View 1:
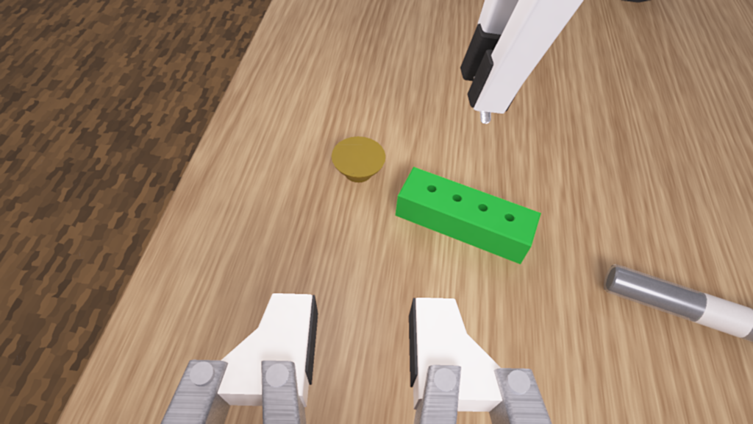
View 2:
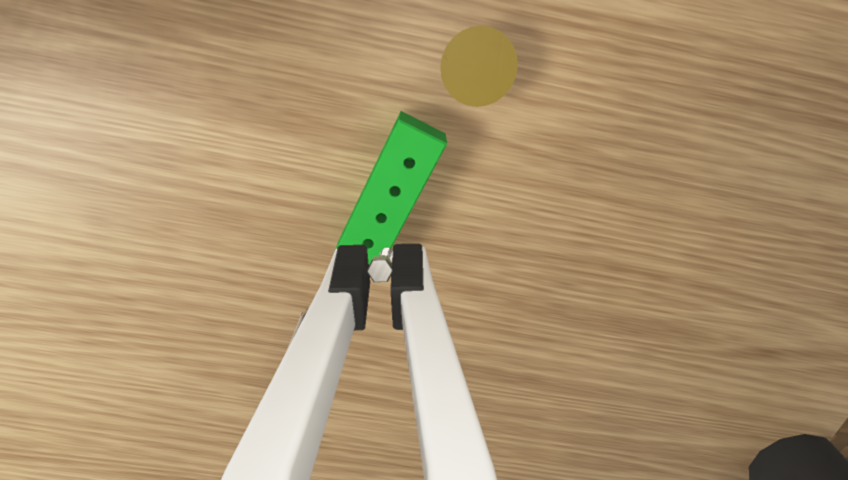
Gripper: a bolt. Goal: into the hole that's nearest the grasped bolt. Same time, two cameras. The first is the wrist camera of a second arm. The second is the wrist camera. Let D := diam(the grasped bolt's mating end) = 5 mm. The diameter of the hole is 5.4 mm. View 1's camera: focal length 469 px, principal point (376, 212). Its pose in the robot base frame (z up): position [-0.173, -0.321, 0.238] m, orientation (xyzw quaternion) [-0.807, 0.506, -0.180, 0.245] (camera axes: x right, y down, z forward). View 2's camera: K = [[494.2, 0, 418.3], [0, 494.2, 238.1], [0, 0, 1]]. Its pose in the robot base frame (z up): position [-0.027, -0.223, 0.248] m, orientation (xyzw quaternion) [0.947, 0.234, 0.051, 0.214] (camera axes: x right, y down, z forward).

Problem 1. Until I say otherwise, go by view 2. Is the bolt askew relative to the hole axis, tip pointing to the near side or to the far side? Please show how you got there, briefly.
Tip at (387, 254)
20 mm back along its center line: (381, 266)
If it were straight, that would be at (383, 281)
The difference has a component of 13.5 px to the near side
At about 2.59 px/mm, that's 13.5 / 2.59 = 5.2 mm
Its rear end leans asin(5.2 / 20) = 15° that way, so its tip points to the far side
Answer: Far side
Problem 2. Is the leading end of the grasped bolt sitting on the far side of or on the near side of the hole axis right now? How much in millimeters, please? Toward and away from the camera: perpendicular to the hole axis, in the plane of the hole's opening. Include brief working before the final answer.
View 2: tip at (387, 254), hole at (395, 191)
View 1: tip at (485, 120), hole at (457, 197)
Let g be the gap along the axis, d the offset away from view 2's camera, and s the offset to the right in view 2
s ≈ 0.1 mm
In view 2 it looks 23.5 mm out along the axis: 0.35 g + 0.94 d = 23.5
In view 1 it looks 39.2 mm out along the axis: 0.63 g + 0.18 d + 0.76 s = 39.2
Solving: g = 61.5 mm, d = 2.1 mm
Answer: Far side, 2.1 mm
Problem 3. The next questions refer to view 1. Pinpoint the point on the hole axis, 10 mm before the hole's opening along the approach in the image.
(460, 186)
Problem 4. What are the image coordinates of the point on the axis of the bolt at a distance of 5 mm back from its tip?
(485, 112)
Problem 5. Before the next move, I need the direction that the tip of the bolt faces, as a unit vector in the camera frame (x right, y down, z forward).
[0.22, 0.53, 0.81]
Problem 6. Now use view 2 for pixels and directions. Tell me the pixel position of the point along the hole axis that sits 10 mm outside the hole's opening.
(394, 199)
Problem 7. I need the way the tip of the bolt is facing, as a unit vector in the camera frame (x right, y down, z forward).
[0.03, -0.17, 0.98]
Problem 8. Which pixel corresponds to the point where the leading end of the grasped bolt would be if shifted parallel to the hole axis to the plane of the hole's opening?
(394, 196)
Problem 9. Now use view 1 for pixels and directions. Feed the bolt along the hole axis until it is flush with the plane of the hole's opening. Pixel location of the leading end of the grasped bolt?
(461, 197)
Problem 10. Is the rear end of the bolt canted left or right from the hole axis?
Left
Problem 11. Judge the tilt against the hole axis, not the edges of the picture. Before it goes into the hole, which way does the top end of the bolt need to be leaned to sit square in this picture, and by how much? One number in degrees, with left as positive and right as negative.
-14°
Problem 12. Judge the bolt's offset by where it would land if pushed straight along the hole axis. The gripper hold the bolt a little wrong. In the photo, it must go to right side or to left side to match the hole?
Left side
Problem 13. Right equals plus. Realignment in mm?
-2.2 mm
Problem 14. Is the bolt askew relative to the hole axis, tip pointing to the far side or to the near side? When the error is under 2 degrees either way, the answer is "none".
Far side
